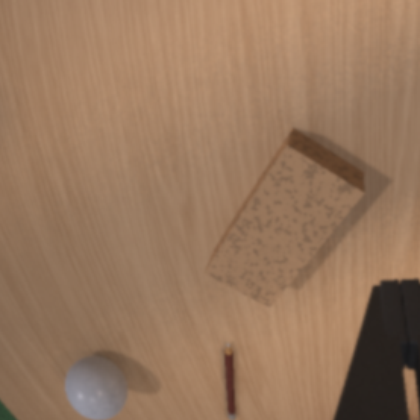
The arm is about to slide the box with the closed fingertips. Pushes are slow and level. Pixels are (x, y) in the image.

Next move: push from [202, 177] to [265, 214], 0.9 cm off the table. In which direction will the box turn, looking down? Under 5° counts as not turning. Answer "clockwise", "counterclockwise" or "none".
none

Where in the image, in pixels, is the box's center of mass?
[279, 225]

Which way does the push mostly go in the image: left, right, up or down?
right
